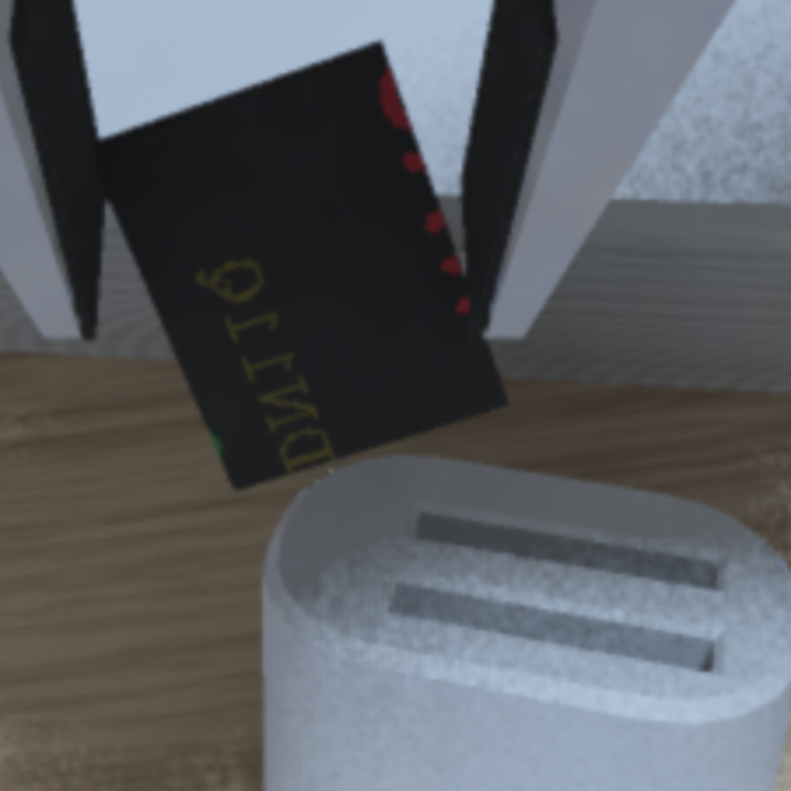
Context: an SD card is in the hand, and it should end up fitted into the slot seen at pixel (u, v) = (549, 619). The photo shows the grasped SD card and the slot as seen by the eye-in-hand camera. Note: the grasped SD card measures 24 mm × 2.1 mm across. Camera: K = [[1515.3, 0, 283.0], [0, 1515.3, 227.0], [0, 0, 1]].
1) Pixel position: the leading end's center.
[370, 444]
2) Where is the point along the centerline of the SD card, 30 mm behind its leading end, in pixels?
[242, 118]
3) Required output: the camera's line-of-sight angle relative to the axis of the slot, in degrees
50 degrees
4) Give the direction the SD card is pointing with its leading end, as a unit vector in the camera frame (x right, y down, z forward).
[0.35, 0.88, 0.32]
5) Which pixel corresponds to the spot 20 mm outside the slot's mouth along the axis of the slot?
[570, 411]
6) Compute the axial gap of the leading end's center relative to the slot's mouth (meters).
0.0107 m
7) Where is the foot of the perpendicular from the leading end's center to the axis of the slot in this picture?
[560, 512]
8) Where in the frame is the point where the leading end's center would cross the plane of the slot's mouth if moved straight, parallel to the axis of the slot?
[367, 547]
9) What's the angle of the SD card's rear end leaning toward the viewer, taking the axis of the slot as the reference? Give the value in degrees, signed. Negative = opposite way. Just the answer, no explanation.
-3
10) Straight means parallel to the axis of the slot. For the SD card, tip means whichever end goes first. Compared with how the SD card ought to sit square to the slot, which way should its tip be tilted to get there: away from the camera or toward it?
Away from the camera
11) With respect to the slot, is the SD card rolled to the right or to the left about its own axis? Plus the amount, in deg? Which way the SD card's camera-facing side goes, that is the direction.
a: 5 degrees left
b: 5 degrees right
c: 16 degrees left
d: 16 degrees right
d
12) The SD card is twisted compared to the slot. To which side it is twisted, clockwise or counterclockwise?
Counterclockwise
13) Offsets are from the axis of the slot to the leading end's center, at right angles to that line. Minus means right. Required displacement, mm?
-15.4 mm
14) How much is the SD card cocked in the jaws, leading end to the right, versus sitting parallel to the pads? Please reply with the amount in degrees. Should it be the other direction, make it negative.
20
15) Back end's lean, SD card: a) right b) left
b
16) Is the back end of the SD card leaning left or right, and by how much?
Left, 21°
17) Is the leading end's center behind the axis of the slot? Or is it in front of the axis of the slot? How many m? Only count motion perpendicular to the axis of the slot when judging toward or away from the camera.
Behind, 0.0071 m
